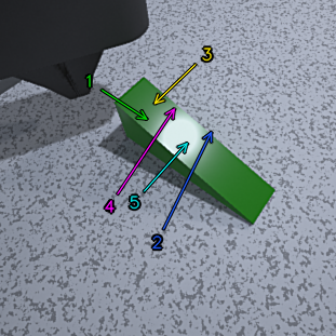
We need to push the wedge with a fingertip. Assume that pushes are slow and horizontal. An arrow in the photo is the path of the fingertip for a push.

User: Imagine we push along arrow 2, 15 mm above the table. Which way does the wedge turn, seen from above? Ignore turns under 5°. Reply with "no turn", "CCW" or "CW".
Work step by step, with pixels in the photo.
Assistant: The push goes from [163, 229] to [211, 132].
In the photo, it goes mostly up.
The center of mass is at [177, 140].
The push's line passes right of the center of mass.
Pushing up, right of the center of mass, turns it counterclockwise.
Answer: CCW
